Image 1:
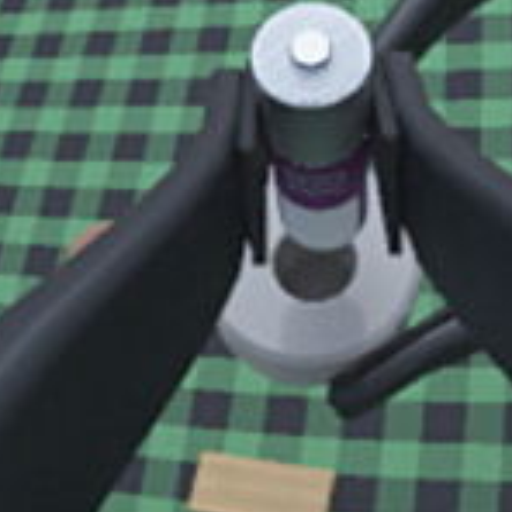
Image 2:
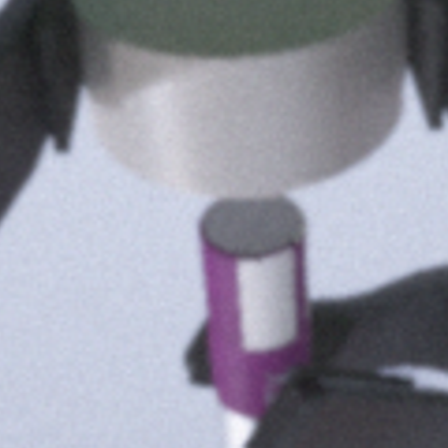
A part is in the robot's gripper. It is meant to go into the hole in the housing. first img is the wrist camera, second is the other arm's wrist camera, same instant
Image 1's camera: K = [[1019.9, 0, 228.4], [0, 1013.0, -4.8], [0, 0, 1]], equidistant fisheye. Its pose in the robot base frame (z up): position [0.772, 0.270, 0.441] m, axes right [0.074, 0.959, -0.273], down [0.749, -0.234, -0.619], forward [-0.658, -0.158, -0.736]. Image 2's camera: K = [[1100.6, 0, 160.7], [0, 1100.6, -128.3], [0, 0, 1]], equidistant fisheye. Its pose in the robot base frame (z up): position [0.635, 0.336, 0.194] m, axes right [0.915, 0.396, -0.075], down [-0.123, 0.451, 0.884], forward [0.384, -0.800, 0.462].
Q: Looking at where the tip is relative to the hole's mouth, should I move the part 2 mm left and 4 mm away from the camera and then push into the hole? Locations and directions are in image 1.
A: Not yet. That move goes the wrong way. Shift the part 2 mm left and 4 mm towards the camera. Then push it straight in.
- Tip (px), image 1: [323, 208]
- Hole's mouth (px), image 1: [314, 262]
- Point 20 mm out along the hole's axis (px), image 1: [309, 221]
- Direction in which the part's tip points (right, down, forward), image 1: [0.11, 0.55, 0.83]
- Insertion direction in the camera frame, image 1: [0.11, 0.55, 0.83]
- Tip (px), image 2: [252, 221]
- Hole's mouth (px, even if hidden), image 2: [261, 105]
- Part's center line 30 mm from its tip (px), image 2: [262, 371]
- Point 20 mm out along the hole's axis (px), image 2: [268, 225]
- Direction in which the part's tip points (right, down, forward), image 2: [-0.10, -0.92, -0.38]
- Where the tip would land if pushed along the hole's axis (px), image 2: [245, 124]
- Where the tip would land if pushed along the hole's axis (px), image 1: [326, 241]
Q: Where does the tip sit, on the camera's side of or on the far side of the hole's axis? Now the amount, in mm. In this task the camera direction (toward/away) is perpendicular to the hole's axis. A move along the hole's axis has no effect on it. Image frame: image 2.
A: Camera's side, 4 mm
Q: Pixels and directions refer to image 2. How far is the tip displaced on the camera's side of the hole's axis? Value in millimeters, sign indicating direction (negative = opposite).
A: 4
